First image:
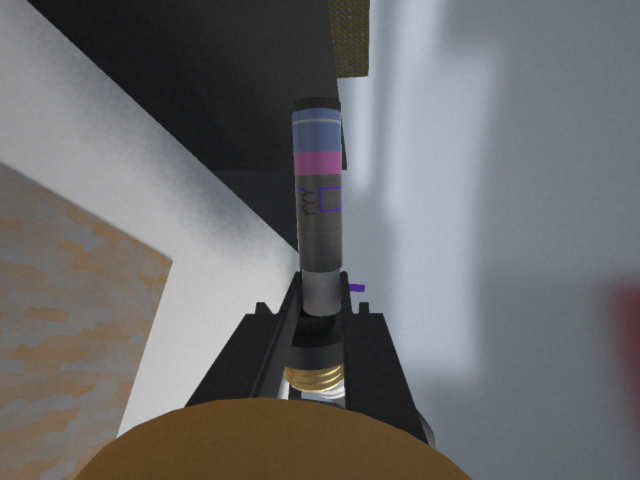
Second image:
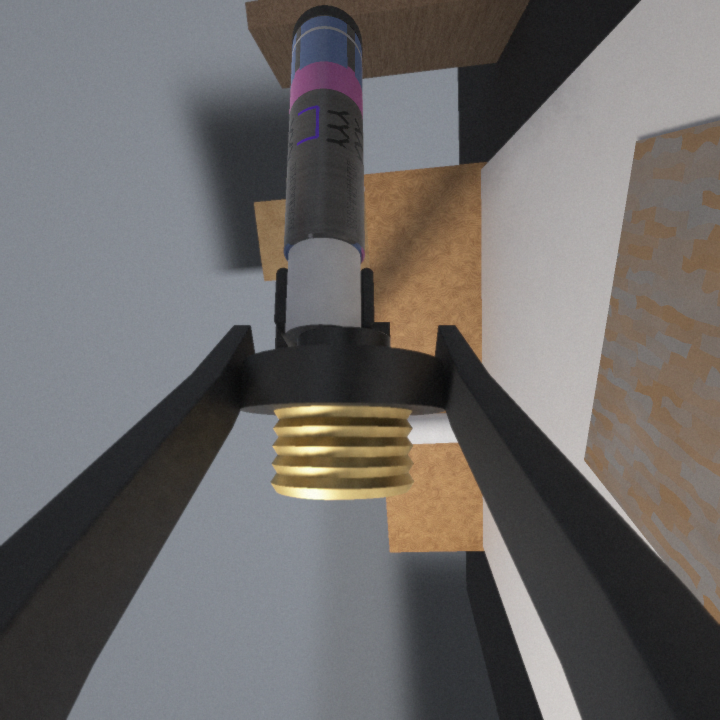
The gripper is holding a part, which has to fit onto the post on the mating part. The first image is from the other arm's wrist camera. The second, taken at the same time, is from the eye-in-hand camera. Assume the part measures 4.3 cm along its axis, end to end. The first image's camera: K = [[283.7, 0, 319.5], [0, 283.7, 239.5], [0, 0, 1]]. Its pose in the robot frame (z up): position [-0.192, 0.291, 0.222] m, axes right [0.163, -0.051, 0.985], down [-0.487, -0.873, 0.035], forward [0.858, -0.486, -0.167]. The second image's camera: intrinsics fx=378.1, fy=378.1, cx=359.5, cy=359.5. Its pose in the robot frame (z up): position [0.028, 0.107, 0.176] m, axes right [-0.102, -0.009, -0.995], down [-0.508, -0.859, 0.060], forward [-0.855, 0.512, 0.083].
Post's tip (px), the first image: (322, 307)
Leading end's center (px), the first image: (312, 308)
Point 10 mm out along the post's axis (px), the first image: (322, 322)
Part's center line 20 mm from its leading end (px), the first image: (313, 339)
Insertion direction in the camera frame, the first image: [-0.03, -0.98, -0.22]
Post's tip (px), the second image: (323, 336)
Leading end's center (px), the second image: (344, 339)
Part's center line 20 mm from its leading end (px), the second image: (343, 406)
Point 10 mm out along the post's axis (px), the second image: (323, 369)
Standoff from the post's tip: 0.8 mm
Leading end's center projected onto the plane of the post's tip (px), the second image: (344, 337)
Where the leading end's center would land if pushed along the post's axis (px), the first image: (312, 307)
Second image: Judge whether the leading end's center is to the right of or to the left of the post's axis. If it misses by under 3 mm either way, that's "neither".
Right
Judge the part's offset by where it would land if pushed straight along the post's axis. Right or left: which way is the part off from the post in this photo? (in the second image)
It's off to the right.
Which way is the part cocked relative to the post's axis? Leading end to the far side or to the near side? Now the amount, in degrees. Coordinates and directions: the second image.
3° to the near side
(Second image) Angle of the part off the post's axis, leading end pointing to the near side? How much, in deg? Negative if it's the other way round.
3
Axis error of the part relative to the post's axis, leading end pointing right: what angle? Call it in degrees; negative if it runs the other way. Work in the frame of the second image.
0
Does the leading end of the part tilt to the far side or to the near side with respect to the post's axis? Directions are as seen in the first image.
Far side
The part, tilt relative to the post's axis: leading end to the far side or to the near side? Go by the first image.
Far side
